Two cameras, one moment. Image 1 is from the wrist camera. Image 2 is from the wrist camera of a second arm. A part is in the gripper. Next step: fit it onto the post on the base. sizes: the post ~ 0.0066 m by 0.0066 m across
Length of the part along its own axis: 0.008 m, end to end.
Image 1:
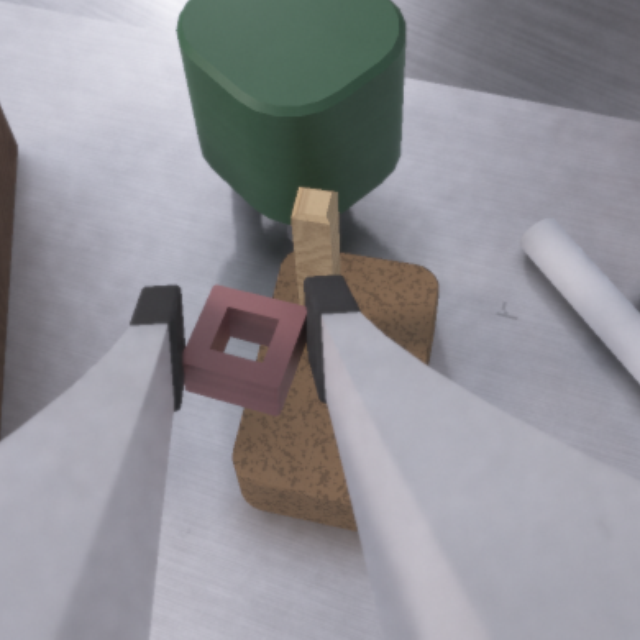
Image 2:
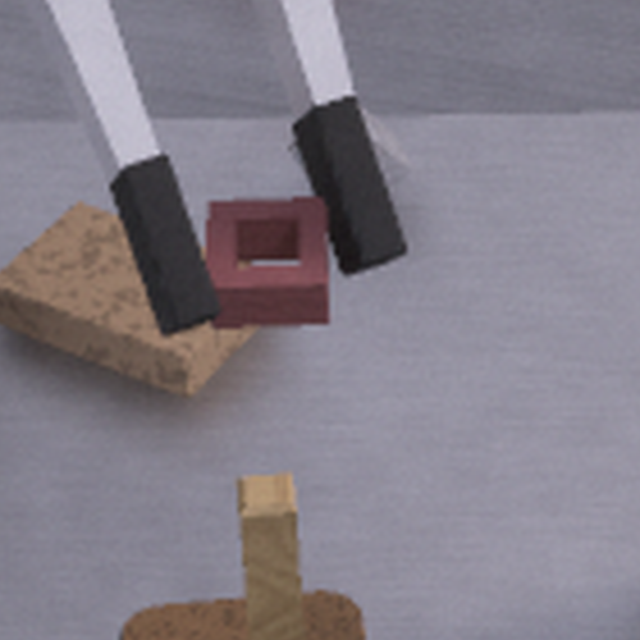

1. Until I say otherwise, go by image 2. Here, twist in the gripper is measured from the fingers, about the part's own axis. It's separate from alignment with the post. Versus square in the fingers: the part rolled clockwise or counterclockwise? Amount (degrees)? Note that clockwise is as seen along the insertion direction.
clockwise, 22°
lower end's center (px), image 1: [246, 364]
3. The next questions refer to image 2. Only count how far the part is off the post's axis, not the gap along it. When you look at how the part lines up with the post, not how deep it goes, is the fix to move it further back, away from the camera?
No
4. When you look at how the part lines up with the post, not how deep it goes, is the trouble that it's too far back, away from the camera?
Yes
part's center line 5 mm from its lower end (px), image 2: [268, 256]
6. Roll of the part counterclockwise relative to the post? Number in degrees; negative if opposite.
-4
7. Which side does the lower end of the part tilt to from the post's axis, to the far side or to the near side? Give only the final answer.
far side
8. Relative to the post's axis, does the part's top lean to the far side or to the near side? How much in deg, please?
near side, 8°
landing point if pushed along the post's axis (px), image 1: [249, 375]
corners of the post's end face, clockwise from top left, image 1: [302, 188], [331, 192], [325, 216], [296, 212]
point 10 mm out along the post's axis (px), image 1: [311, 166]
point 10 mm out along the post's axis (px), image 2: [260, 426]
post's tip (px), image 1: [314, 202]
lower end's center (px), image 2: [270, 284]
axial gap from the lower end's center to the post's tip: 3.8 mm
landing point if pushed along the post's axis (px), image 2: [272, 307]
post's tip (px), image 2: [265, 489]
